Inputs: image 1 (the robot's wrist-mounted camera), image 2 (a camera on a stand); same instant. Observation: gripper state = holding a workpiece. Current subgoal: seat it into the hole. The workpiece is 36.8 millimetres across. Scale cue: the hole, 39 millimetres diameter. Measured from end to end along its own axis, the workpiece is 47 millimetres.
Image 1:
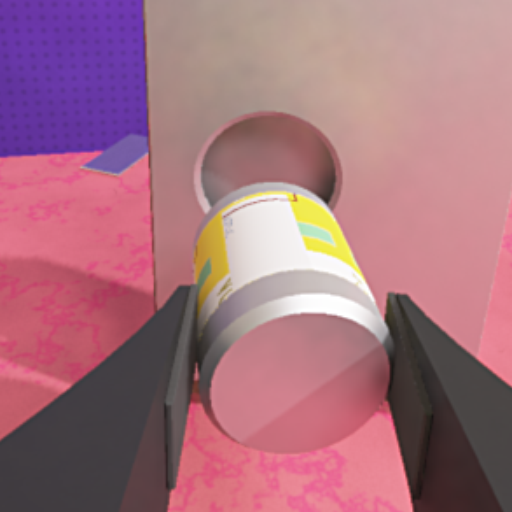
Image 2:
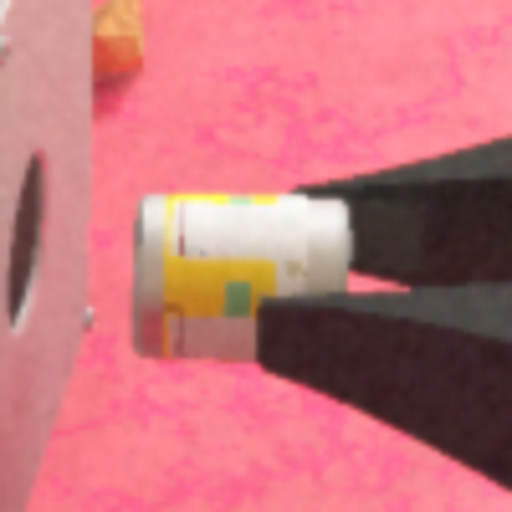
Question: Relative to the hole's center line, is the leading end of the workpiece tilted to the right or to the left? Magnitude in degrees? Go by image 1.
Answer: Left, 9°
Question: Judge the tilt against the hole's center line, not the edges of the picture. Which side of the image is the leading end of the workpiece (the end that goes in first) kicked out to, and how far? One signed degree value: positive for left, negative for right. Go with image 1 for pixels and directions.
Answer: 9°
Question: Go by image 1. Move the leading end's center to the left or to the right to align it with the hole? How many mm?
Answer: Right, 0.1 mm
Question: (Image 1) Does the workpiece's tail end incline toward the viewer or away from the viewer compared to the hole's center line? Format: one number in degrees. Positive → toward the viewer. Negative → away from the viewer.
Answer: 0
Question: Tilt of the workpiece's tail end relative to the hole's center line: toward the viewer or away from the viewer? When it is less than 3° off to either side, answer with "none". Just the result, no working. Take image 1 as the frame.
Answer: none
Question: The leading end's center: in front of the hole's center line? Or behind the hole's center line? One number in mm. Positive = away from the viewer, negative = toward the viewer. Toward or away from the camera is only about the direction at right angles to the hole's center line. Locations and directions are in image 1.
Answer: 5.5
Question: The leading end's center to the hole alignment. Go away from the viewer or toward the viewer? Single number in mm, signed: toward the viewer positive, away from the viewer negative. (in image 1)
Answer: 5.5
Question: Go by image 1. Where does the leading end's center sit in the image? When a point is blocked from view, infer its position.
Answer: (265, 244)
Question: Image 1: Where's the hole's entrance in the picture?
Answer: (267, 180)
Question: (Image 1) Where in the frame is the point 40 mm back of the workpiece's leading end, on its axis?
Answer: (295, 360)
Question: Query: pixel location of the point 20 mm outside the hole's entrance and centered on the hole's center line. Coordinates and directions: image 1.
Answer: (267, 217)
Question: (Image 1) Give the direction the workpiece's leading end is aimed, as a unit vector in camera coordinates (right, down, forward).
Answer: [-0.13, -0.36, 0.93]
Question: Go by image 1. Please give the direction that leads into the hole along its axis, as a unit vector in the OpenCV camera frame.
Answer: [0.02, -0.36, 0.93]
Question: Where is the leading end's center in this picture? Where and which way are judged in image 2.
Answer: (134, 275)
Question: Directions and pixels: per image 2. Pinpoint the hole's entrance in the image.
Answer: (29, 242)
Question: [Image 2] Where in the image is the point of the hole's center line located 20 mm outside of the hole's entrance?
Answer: (117, 253)
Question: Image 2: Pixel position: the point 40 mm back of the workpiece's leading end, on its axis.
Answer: (316, 281)
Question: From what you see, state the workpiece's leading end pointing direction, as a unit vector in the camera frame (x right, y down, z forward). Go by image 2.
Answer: [-0.99, -0.03, 0.11]
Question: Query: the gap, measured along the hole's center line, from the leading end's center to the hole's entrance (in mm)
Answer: 23.9 mm
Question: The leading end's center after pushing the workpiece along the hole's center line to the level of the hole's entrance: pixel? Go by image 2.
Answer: (29, 262)
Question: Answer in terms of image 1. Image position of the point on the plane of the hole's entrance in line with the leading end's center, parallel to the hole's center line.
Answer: (267, 198)
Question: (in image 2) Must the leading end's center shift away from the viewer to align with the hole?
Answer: No
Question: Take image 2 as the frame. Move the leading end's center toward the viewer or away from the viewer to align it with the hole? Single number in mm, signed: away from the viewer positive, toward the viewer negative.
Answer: -3.3
